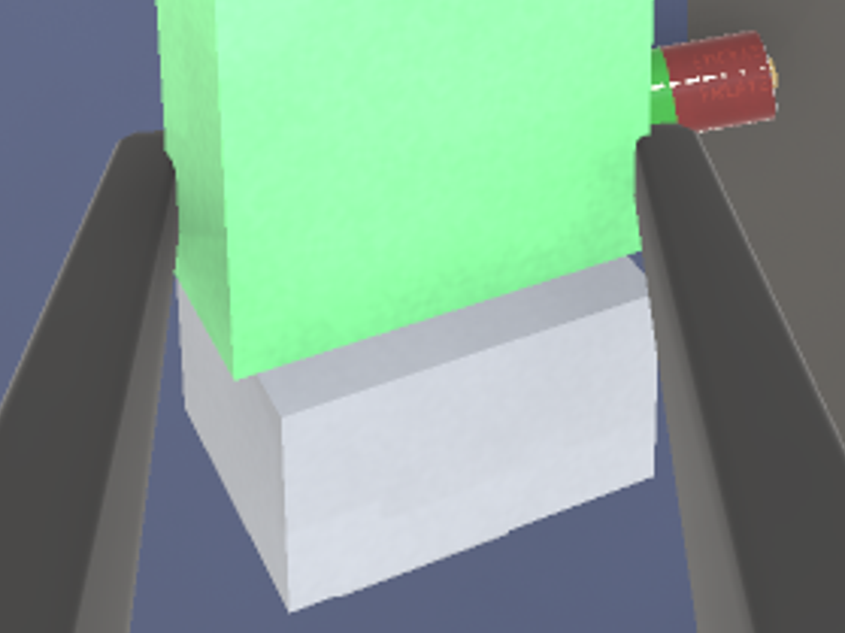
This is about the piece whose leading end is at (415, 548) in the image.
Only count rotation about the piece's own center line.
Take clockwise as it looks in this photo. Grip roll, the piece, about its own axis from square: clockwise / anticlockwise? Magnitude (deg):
Anticlockwise, 24°
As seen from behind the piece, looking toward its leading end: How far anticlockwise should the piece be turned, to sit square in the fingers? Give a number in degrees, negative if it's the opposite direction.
-24
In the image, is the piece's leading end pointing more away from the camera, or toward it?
Away
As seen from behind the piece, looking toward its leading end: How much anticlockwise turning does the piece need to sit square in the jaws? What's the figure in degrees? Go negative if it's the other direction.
-24
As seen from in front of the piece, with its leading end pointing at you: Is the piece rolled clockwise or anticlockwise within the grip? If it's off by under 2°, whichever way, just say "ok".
Clockwise
